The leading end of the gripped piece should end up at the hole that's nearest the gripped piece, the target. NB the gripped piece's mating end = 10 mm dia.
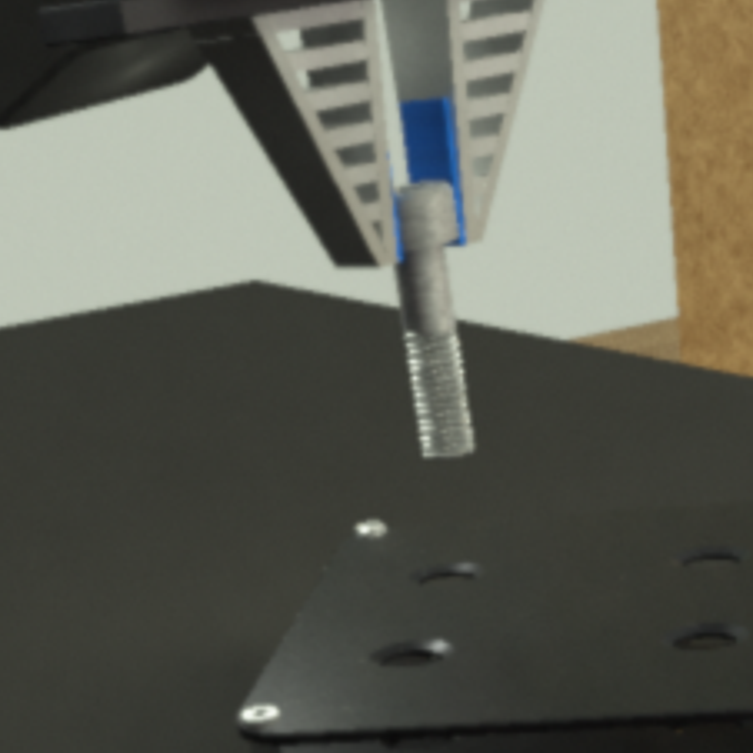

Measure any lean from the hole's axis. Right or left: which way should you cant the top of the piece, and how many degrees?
Right, 3 degrees
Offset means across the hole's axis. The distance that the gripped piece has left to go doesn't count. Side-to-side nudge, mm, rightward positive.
-2.7 mm
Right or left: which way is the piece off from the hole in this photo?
It's off to the right.
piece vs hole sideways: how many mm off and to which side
2.7 mm, right
